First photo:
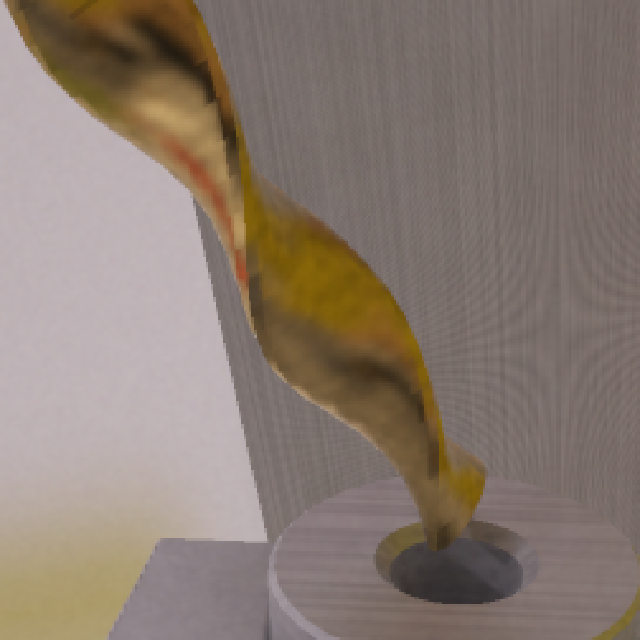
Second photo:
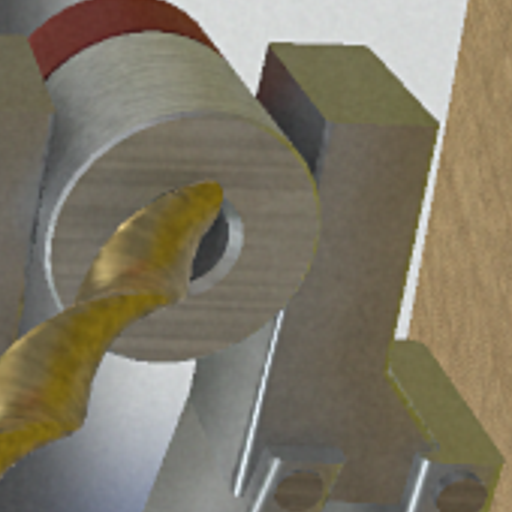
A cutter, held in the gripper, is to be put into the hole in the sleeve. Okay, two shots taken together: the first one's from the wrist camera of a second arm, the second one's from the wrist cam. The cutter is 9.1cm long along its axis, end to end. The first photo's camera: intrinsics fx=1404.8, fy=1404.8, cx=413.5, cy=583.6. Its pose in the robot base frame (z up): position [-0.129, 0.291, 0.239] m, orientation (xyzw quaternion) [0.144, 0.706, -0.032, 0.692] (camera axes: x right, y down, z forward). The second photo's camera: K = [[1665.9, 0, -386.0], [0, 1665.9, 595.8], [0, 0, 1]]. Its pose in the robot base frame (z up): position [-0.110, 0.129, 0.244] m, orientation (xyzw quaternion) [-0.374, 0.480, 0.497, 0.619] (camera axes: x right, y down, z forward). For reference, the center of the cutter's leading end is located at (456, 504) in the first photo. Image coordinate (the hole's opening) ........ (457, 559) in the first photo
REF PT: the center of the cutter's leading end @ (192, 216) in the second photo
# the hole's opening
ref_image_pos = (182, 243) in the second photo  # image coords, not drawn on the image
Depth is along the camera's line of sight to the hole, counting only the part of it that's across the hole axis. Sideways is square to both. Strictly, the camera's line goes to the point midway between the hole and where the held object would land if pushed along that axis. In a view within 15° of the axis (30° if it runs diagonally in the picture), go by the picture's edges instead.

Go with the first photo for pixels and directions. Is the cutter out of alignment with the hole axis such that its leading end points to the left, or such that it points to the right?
right
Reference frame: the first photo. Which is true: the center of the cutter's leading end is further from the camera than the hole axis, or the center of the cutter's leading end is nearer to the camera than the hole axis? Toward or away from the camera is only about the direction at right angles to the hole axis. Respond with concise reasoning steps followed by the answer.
The first photo: leading end at (456, 504), hole at (457, 559)
The second photo: leading end at (192, 216), hole at (182, 243)
Let g be the gap along the axis, d the offset away from the first photo's camera, and s the offset to the right in the first photo
s ≈ -0.2 mm
In the first photo it looks 3.4 mm out along the axis: 0.85 g + 0.52 d = 3.4
In the second photo it looks -1.6 mm out along the axis: 0.43 g - 0.74 d + 0.52 s = -1.6
Solving: g = 2.0 mm, d = 3.2 mm
Answer: further
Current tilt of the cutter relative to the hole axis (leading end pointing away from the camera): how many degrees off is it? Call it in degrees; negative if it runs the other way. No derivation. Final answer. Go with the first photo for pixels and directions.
11
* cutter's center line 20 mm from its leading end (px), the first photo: (275, 253)
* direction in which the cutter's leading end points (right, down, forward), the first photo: [0.50, 0.64, 0.58]
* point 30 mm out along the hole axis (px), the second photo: (267, 404)
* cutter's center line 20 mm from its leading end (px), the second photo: (92, 332)
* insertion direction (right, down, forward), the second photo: [0.08, -0.56, 0.83]
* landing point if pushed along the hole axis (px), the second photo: (187, 207)
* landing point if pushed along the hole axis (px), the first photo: (455, 532)
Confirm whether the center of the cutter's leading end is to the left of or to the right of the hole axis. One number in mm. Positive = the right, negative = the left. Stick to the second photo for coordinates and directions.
1.7
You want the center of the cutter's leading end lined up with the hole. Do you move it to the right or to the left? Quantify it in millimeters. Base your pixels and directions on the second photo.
1.7 mm left
